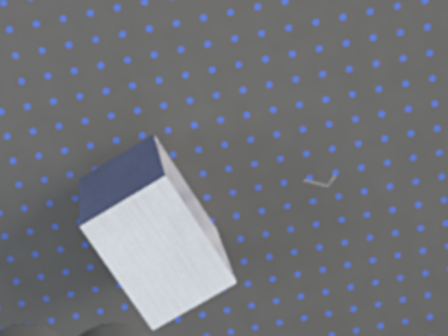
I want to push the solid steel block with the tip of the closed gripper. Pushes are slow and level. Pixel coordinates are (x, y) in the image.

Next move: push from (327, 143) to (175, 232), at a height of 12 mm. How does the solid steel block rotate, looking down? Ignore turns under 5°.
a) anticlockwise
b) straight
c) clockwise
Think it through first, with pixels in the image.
In the image, it goes mostly left.
The center of mass is at (153, 227). Projected to the push's height, it's at (151, 218).
The push's line passes below the center of mass.
Pushing left, below the center of mass, turns it clockwise.
Answer: c
